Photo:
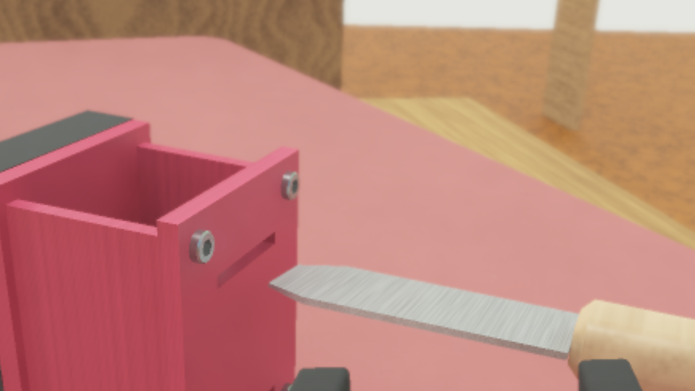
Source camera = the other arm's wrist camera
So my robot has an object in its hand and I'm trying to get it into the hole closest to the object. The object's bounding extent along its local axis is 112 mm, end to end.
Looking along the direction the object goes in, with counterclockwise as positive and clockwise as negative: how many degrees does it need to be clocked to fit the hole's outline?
8°
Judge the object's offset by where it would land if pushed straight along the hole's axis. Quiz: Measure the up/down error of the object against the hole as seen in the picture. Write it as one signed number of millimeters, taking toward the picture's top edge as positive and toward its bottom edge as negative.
-1.6 mm
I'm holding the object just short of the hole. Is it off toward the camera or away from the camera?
It's off away from the camera.
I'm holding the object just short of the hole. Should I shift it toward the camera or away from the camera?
I should shift it toward the camera.
